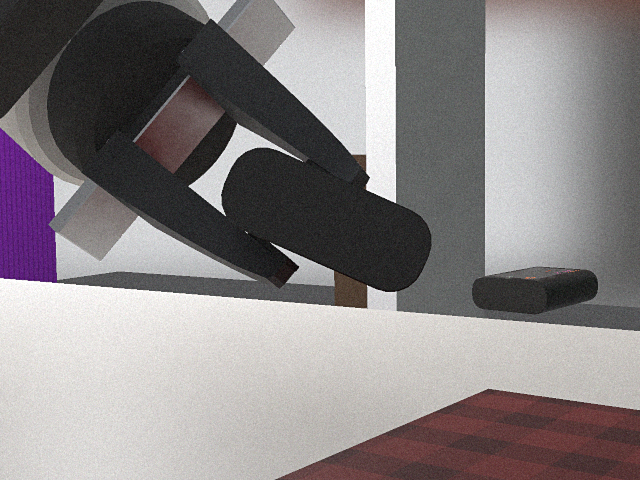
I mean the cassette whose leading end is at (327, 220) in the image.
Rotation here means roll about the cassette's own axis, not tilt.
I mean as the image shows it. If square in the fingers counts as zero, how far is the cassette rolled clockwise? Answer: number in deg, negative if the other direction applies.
-15.5
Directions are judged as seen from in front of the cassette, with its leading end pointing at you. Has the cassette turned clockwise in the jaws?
No
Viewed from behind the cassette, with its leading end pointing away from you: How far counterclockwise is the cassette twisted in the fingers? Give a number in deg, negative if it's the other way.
-15.5
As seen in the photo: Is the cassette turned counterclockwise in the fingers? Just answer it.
Yes
